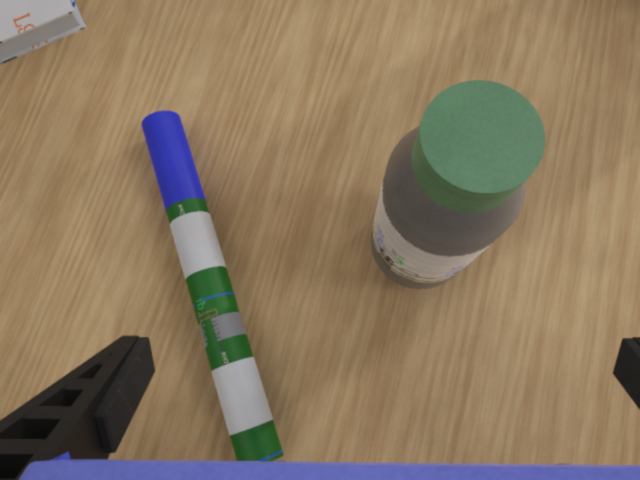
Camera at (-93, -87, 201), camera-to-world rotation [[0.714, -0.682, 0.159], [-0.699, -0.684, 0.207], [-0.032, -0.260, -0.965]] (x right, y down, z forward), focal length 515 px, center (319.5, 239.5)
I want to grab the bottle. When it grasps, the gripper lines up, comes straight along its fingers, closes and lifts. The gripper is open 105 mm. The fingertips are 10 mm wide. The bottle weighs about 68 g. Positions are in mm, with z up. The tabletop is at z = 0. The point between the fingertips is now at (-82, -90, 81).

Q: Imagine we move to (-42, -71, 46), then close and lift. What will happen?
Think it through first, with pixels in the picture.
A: Open fingertips: (251, 223) and (588, 222)
Their height above the table: 46 mm
Way in: clear.
The fingers overlap it by 25 mm from their tips.
Width at the pads: 37 mm
Once gripped, the pads press on it about 10° from head-on.
Weight: about 68 g
Center of mass: (438, 207)
The pads can hold that.
Answer: It's held firmly, and lifts cleanly.
